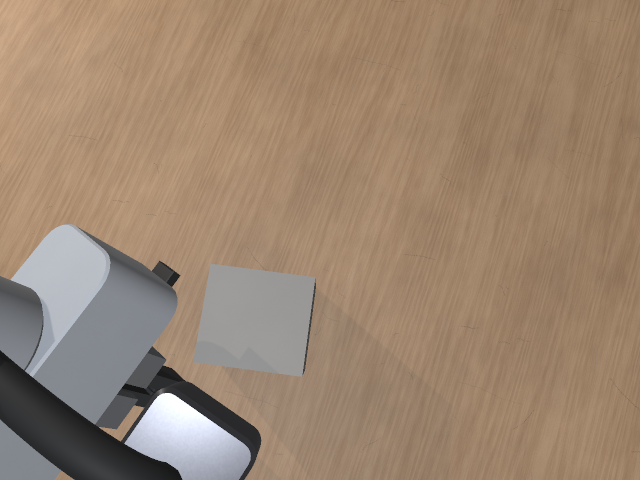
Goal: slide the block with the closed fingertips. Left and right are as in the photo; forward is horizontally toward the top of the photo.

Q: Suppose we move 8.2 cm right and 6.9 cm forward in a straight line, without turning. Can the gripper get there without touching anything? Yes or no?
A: No
